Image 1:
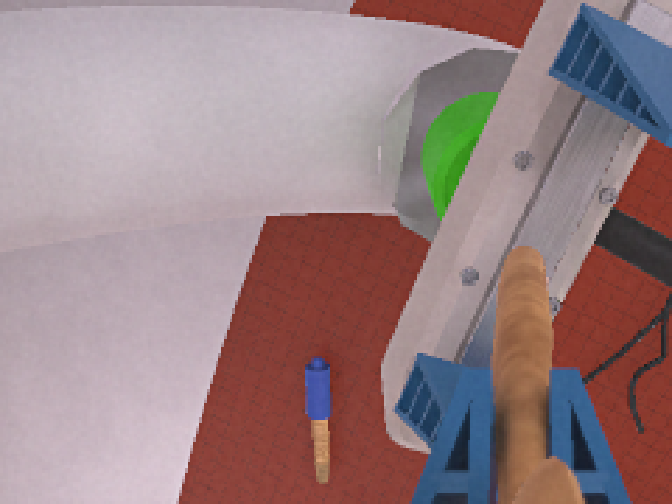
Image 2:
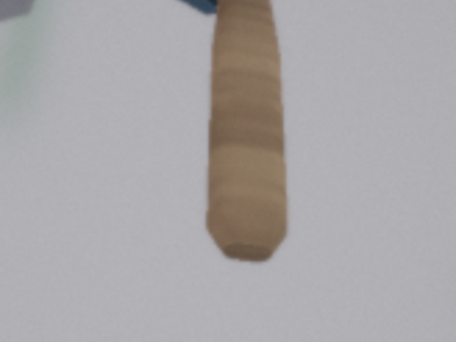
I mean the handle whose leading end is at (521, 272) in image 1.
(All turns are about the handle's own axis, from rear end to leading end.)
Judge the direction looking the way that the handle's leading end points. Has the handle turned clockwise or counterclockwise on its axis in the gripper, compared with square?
clockwise
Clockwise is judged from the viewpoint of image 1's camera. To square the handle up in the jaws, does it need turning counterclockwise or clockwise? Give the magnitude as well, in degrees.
counterclockwise, 14°
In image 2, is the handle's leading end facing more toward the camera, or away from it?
toward
